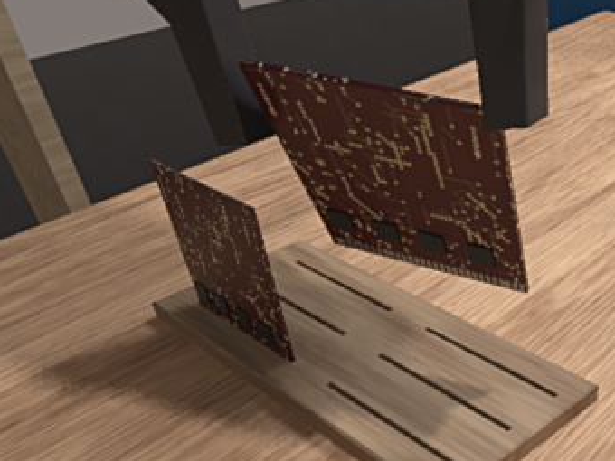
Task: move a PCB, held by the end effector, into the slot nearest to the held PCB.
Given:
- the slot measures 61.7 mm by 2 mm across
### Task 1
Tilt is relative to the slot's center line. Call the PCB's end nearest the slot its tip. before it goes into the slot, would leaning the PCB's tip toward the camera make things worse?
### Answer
no

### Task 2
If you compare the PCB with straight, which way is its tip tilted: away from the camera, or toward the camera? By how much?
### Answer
Away from the camera, 25 degrees

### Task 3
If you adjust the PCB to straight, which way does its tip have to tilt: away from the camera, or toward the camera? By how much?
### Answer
Toward the camera, 25 degrees

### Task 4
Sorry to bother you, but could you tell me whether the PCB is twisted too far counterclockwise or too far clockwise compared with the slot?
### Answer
Counterclockwise

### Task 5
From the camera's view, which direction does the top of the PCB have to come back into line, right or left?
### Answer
Right

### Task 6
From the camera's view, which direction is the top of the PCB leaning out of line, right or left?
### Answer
Left
